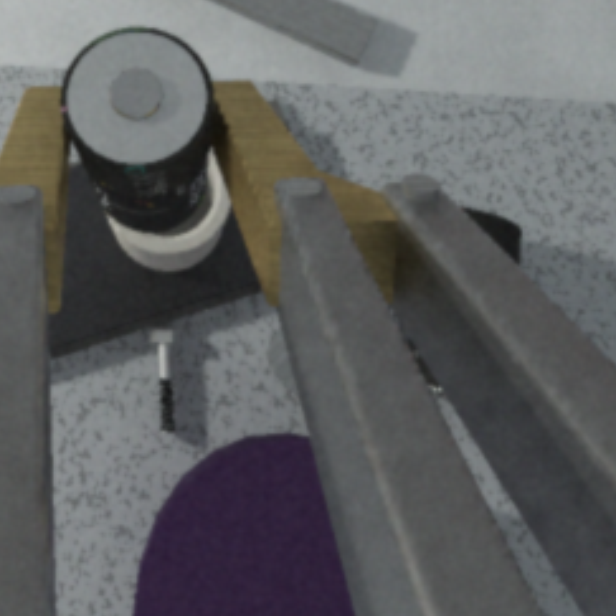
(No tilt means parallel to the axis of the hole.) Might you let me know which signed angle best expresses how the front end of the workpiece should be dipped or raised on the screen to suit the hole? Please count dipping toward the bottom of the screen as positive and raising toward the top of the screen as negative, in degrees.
-2°
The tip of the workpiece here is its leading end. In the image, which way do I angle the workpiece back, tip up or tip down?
Tip up
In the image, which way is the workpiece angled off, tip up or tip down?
Tip down
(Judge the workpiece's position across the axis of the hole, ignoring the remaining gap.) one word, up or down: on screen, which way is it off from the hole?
down
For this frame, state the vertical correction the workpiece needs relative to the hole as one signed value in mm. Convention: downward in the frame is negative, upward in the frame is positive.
+5.4 mm
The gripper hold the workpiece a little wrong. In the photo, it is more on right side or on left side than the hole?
Left side
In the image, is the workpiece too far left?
Yes
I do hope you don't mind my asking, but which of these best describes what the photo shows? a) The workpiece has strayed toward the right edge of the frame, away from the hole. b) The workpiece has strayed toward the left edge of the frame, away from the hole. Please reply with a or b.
b
